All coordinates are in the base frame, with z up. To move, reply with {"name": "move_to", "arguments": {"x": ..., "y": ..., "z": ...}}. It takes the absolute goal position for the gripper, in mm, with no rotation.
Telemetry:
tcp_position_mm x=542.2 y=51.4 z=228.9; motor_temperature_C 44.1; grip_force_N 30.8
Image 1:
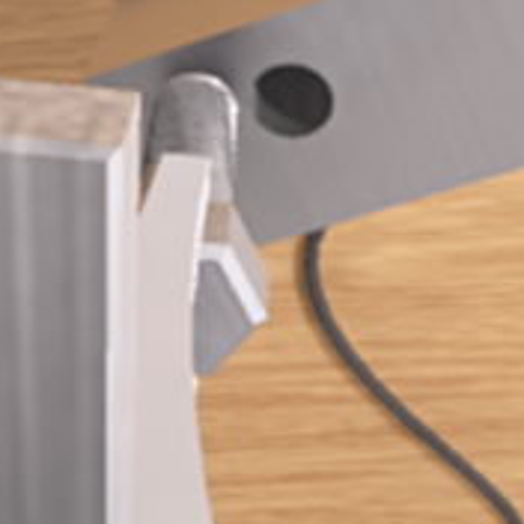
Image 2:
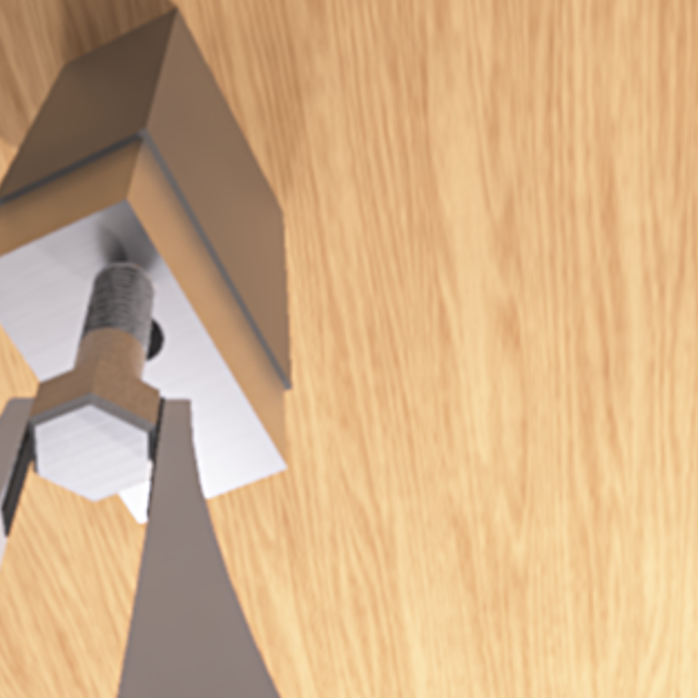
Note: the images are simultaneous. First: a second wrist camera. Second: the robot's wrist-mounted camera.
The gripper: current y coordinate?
51.4 mm

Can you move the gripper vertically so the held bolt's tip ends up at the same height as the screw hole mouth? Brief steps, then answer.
Now at x=542.2 y=51.4 z=228.9
Move by x=0.0 y=0.0 z=-3.9
x: 542.2 + 0.0 = 542.2
y: 51.4 + 0.0 = 51.4
z: 228.9 - 3.9 = 225.0
Final answer: {"name": "move_to", "arguments": {"x": 542.2, "y": 51.4, "z": 225.0}}
